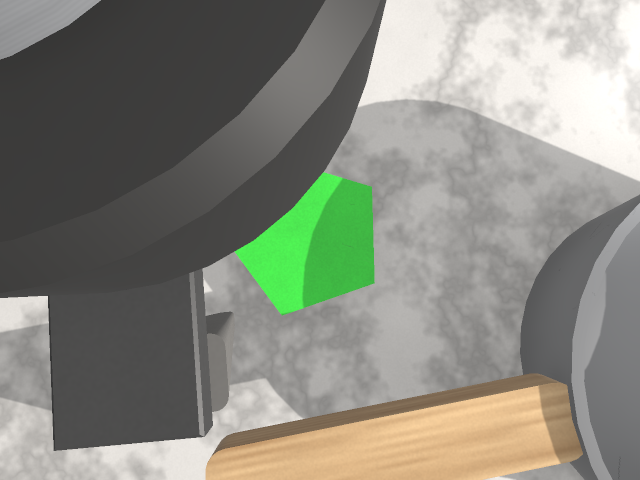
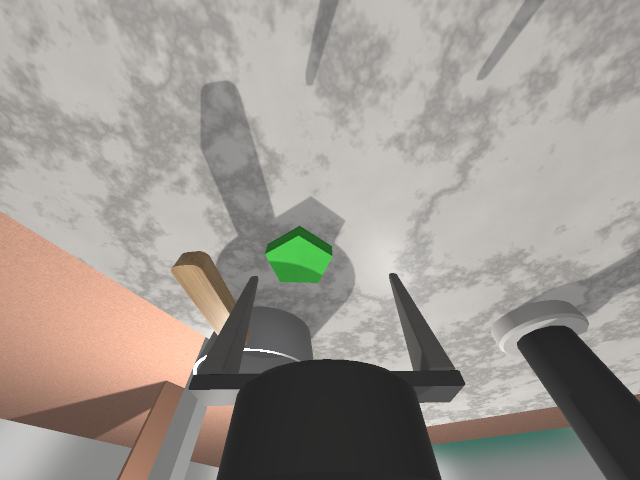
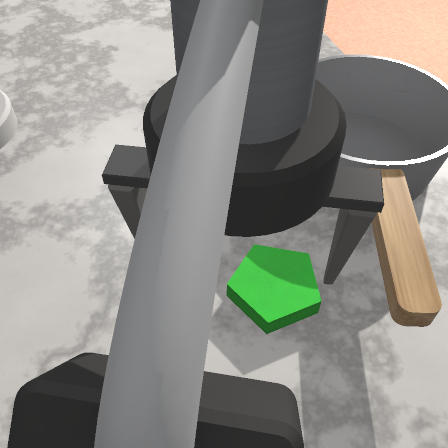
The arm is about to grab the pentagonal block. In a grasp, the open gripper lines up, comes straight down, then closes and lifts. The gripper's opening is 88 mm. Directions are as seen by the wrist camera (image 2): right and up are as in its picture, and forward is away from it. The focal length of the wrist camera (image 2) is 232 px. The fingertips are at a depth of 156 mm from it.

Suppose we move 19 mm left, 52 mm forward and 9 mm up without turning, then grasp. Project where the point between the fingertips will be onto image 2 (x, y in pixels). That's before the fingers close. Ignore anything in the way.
[301, 257]

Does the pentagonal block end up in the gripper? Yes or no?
Yes
